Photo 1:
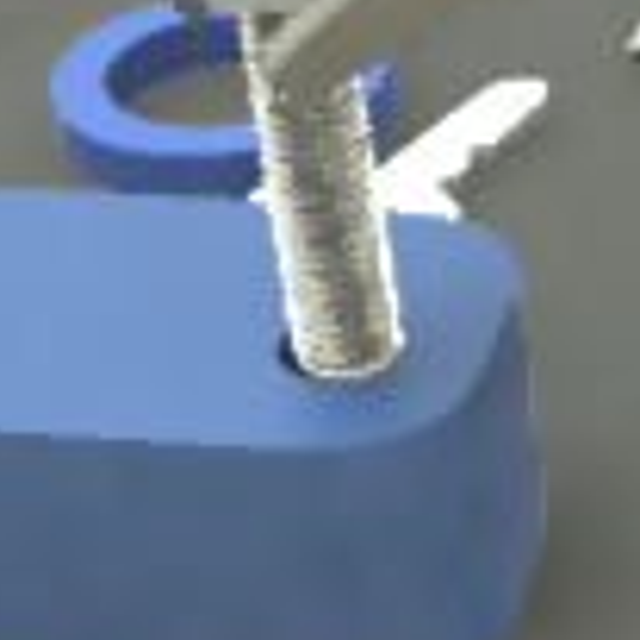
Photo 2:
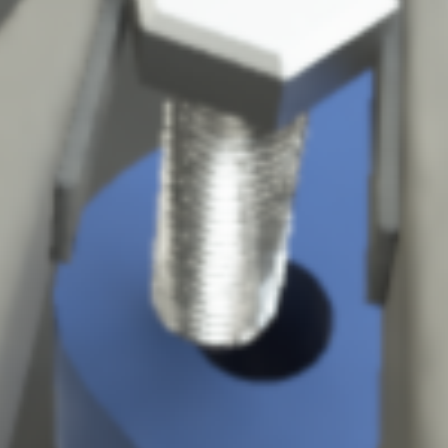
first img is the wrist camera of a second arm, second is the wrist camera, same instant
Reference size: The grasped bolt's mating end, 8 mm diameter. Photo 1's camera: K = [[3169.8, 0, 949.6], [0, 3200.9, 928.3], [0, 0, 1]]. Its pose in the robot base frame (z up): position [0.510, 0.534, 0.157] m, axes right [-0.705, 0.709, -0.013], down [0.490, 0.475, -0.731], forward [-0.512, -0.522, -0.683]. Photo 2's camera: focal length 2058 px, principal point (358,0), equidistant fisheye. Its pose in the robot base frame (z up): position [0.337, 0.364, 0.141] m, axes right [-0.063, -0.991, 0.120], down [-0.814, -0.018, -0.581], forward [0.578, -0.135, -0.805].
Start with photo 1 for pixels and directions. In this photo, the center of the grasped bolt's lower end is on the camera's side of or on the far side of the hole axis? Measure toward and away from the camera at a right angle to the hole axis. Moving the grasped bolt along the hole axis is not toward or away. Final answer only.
camera's side
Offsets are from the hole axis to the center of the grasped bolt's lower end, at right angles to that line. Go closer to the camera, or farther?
Farther.
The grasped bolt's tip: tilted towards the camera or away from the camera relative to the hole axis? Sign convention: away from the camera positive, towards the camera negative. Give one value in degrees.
0
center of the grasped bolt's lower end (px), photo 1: (349,353)
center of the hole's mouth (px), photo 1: (337,346)
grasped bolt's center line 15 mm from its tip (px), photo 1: (320,175)
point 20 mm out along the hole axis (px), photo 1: (297,109)
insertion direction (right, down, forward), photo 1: [0.01, 0.73, 0.68]
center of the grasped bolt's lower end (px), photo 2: (213,294)
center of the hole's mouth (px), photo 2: (261,317)
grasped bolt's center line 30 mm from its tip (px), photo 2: (249,24)
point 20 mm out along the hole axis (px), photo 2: (290,155)
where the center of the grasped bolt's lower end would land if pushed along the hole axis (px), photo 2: (212,303)
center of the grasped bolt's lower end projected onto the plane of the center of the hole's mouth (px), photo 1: (352,367)
